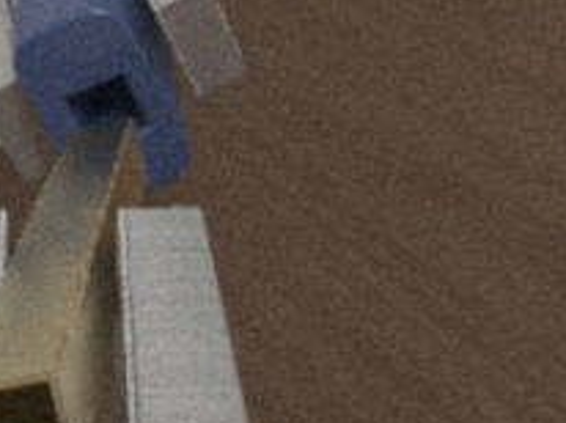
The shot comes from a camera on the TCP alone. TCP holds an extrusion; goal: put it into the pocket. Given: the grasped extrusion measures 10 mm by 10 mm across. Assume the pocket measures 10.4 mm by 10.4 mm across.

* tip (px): (108, 155)
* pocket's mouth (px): (106, 115)
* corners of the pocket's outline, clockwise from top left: (64, 101), (123, 77), (148, 128), (90, 152)
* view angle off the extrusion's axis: 17 degrees
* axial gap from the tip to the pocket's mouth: 12.0 mm

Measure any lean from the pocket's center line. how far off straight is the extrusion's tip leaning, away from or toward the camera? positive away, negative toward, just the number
+16°

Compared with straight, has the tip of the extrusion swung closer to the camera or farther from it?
farther

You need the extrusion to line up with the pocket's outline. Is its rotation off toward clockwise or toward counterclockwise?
It's off toward clockwise.

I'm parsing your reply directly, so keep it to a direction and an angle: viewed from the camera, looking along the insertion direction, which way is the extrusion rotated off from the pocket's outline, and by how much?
clockwise 10°

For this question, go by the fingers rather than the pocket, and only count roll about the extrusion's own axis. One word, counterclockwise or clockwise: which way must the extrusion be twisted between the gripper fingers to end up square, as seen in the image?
clockwise

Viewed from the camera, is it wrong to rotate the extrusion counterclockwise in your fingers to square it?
Yes
